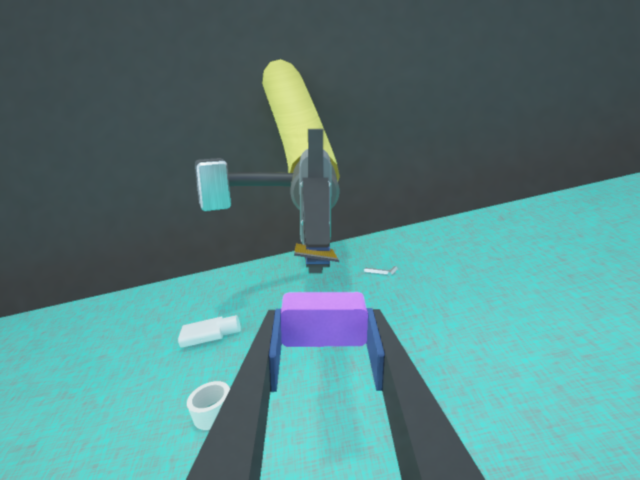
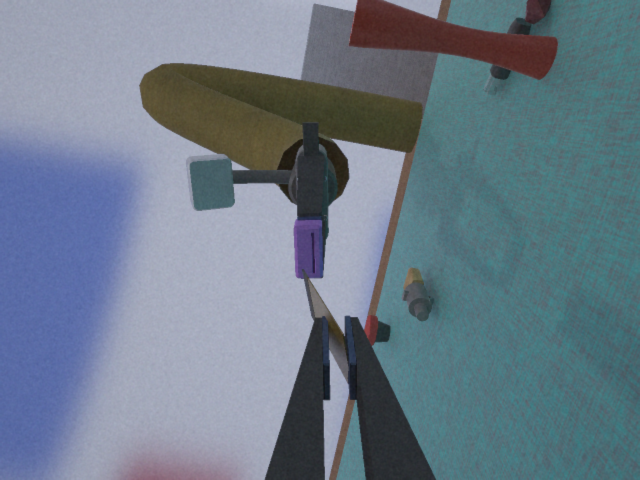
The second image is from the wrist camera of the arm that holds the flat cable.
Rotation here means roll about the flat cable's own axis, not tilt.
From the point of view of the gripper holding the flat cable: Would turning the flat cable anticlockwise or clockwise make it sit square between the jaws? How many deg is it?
Clockwise, 9 degrees

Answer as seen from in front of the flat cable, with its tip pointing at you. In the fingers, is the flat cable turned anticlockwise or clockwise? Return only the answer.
Clockwise

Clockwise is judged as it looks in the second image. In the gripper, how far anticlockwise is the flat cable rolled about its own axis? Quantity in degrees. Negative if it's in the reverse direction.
+9
